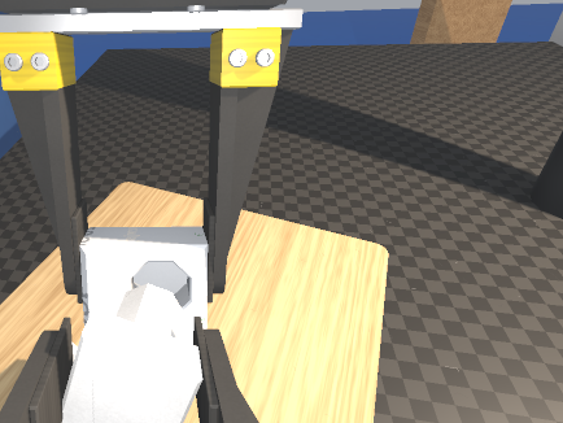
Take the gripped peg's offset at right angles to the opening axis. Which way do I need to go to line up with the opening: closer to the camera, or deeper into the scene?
Closer to the camera.
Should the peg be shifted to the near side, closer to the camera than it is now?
Yes
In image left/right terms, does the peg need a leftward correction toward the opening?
No
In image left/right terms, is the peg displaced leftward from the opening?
Yes
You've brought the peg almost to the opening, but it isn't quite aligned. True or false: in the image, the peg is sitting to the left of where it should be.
True
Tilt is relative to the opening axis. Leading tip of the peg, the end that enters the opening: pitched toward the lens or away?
Toward the lens
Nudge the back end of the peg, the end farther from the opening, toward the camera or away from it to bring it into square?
Toward the camera
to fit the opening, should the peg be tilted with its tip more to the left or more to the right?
left
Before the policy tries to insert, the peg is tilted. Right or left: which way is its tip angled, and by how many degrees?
Right, 9.4 degrees
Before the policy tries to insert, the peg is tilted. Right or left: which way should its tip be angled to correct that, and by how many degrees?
Left, 9.4 degrees
